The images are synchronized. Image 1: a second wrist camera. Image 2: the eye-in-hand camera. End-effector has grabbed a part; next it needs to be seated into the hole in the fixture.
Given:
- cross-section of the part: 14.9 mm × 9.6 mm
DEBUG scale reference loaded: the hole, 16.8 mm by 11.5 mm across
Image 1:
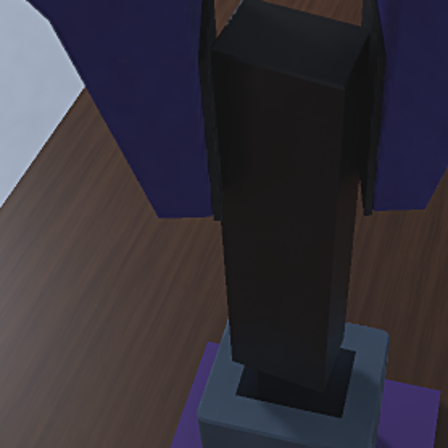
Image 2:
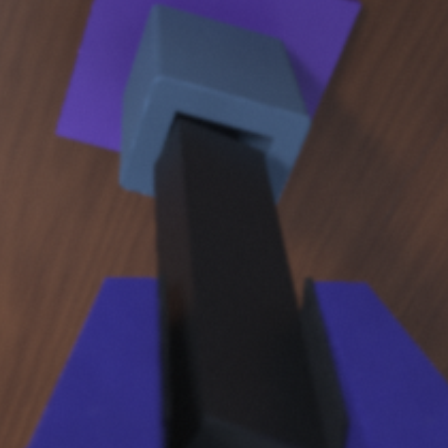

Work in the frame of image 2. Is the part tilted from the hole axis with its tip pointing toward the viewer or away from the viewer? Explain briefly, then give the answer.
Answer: If it were straight, the part would be seen about 27° from end-on
It's seen about 30° from end-on
Its tail end leans 30 - 27 = 3° away from the viewer, so its tip points toward the viewer
Answer: Toward
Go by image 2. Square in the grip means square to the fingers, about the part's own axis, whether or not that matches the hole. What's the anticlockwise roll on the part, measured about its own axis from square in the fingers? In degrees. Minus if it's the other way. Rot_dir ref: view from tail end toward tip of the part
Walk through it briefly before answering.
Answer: Across its tip, its midline runs from [165, 141] to [249, 174]
Square in the fingers, that would run from [161, 157] to [254, 158]
So it's rolled about 23° clockwise
Answer: -23
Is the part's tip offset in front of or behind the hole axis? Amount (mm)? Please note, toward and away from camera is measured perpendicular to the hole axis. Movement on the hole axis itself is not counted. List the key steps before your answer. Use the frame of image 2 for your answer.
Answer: Image 2: tip at [207, 157], hole at [213, 154]
Image 1: tip at [288, 350], hole at [297, 372]
Let g be the gap along the axis, d the offset away from image 2's camera, and s the offset to the right in image 2
s ≈ -1.0 mm
In image 2 it looks 0.4 mm out along the axis: 0.46 g + 0.89 d + 0.01 s = 0.4
In image 1 it looks 3.3 mm out along the axis: 0.48 g - 0.86 d + 0.18 s = 3.3
Solving: g = 4.2 mm, d = -1.7 mm
Answer: 1.7 mm in front
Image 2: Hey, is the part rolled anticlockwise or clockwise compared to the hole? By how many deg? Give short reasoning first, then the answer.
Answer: Across its tip, its midline runs from [165, 141] to [249, 174]
Matched to the hole, that would run from [163, 146] to [251, 169]
So it's rolled about 7° clockwise
Answer: 7 degrees clockwise
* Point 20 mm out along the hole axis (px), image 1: [297, 301]
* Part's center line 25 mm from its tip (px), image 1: [289, 260]
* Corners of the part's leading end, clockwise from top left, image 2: [178, 116], [263, 150], [235, 197], [153, 165]
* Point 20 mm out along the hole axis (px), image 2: [221, 216]
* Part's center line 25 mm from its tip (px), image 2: [219, 246]
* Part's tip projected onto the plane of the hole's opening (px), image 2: [206, 146]
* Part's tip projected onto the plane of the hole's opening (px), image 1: [288, 364]
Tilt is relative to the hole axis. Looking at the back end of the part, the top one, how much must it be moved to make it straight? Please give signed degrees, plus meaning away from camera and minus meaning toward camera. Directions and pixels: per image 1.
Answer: +2°
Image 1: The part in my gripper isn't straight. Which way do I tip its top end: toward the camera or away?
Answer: Away from the camera.
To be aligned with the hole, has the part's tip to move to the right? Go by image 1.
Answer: Yes
